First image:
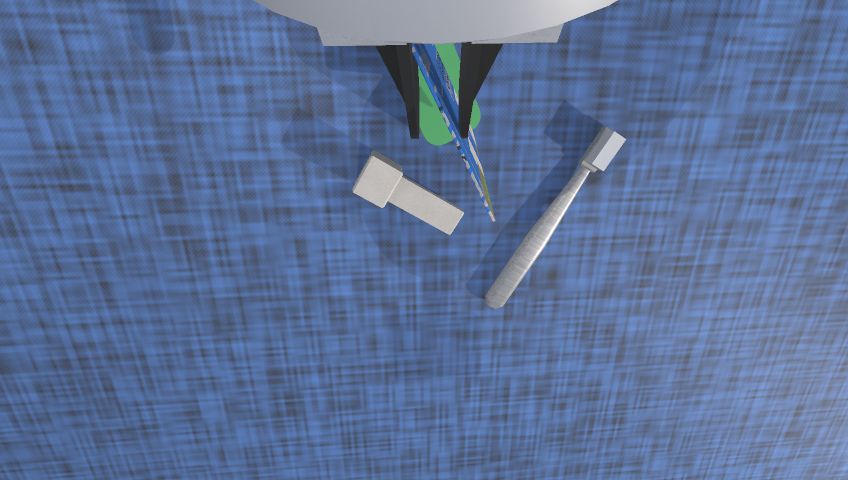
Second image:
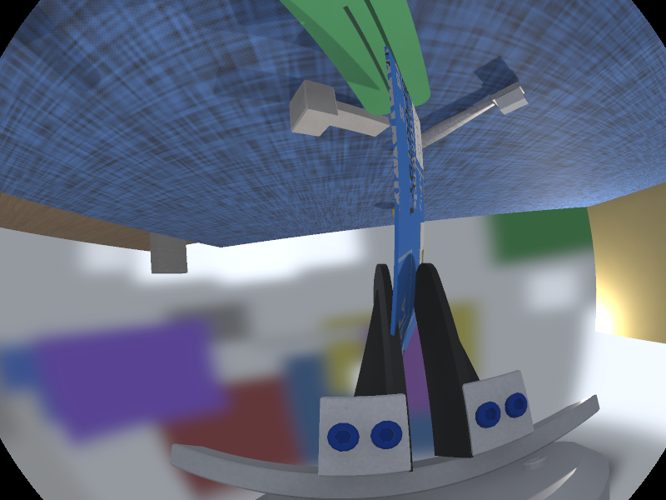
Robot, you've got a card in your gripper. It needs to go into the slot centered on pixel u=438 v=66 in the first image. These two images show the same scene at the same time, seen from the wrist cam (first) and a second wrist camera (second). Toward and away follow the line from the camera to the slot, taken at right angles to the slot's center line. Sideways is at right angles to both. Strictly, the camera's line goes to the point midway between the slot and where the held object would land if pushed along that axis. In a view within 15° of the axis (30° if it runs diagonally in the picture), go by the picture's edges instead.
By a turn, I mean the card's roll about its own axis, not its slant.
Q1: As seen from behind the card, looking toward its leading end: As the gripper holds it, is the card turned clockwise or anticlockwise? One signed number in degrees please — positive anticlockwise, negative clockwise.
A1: 26
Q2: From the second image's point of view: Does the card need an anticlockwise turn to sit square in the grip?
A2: no
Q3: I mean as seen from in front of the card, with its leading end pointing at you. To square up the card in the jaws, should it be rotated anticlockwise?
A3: yes
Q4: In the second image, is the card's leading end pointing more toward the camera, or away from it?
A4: away
